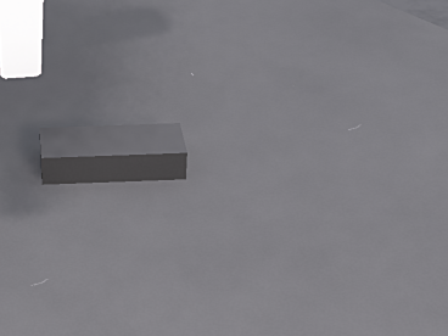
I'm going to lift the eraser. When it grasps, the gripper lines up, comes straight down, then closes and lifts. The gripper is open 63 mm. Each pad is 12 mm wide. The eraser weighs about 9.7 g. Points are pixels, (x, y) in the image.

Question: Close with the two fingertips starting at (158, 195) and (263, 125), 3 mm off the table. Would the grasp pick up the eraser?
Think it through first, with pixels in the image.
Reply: Way in: clear.
The fingers overlap it by 8 mm from their tips.
They only catch its edge, so the first finger pushes it aside.
Answer: No.
